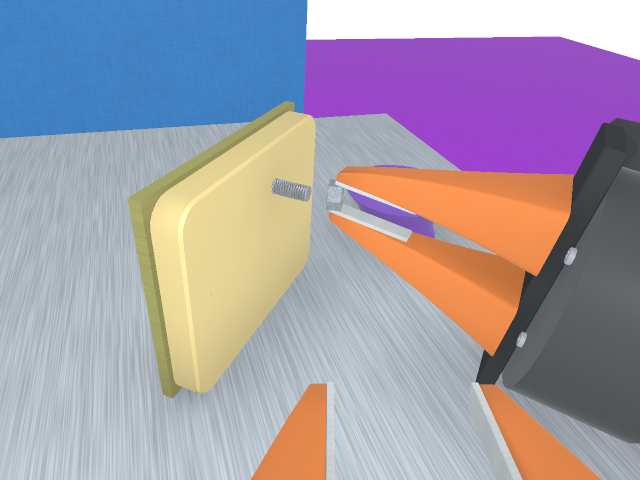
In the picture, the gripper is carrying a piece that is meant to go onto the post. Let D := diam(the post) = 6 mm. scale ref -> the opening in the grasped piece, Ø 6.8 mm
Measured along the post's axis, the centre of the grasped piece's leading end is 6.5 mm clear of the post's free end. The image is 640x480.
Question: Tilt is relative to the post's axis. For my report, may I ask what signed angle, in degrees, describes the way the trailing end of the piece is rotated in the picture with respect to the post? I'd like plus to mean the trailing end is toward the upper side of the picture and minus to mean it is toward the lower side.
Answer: +7°
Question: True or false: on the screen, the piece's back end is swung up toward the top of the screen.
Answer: True
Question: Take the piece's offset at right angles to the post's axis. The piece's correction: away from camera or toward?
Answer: Toward the camera.
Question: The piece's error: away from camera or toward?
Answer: Away from the camera.
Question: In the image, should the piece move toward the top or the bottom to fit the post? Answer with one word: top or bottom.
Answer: bottom
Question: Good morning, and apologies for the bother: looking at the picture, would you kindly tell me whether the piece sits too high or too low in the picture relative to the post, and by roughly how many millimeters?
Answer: Too high, by 2 mm
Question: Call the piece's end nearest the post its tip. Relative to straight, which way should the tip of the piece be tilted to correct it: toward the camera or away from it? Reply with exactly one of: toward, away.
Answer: away
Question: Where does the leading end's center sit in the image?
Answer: [328, 194]
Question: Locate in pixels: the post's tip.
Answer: [308, 194]
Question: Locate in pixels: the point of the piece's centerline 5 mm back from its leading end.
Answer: [342, 196]
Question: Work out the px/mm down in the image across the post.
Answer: 2.8
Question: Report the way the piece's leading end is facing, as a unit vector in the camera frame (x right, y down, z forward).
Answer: [-0.99, -0.12, 0.12]
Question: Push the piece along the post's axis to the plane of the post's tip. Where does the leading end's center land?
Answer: [311, 190]
